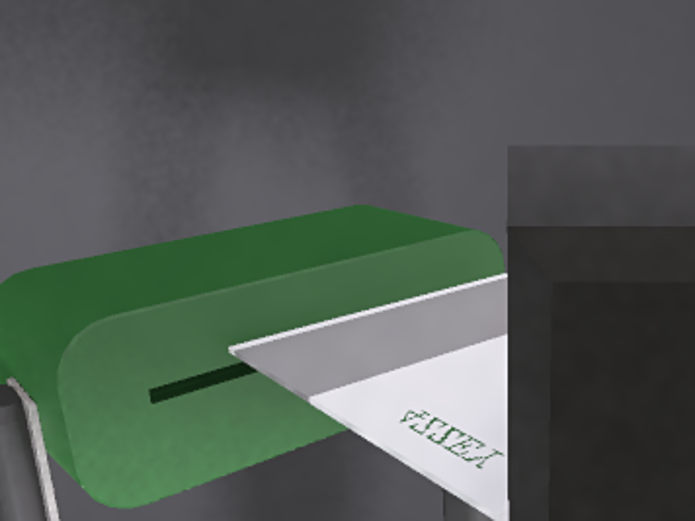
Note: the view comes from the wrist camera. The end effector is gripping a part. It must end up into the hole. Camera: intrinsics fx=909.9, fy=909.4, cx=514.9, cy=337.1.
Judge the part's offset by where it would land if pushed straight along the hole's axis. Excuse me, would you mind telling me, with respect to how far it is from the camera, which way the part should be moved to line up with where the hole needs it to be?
Nearer the camera
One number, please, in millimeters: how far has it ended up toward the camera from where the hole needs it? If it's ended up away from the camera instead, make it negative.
-7 mm
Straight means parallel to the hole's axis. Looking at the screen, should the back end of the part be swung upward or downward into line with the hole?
upward
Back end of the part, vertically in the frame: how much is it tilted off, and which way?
2°, down
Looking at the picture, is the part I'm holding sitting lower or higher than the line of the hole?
higher
